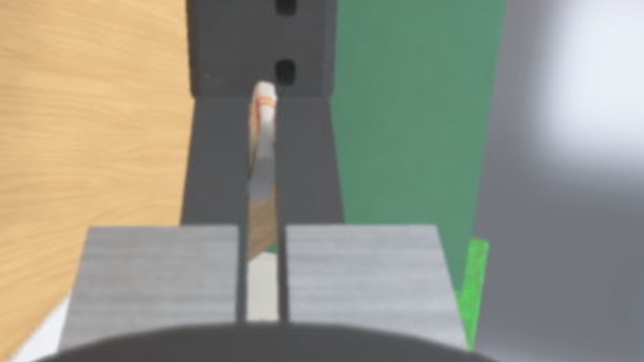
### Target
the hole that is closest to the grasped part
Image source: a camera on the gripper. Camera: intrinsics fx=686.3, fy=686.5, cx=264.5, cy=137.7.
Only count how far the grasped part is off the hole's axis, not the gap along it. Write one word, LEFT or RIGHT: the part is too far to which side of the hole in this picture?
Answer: LEFT
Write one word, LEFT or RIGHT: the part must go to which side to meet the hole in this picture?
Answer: RIGHT
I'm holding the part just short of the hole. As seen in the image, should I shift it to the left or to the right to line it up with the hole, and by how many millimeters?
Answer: To the right, 4 mm
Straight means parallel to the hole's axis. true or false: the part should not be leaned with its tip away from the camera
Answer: false
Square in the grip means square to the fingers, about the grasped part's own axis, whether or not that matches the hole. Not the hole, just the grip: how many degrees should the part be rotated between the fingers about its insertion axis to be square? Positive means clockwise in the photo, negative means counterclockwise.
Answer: -12.2°
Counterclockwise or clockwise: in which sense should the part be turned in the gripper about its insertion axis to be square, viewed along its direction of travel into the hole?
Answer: Counterclockwise
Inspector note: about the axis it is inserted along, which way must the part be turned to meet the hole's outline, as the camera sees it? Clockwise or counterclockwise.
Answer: counterclockwise
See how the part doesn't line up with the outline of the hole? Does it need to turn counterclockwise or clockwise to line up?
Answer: counterclockwise
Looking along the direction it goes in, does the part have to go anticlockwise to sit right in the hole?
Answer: Yes
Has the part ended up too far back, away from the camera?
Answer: Yes
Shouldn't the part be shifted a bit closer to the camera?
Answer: Yes
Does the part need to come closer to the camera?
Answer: Yes.
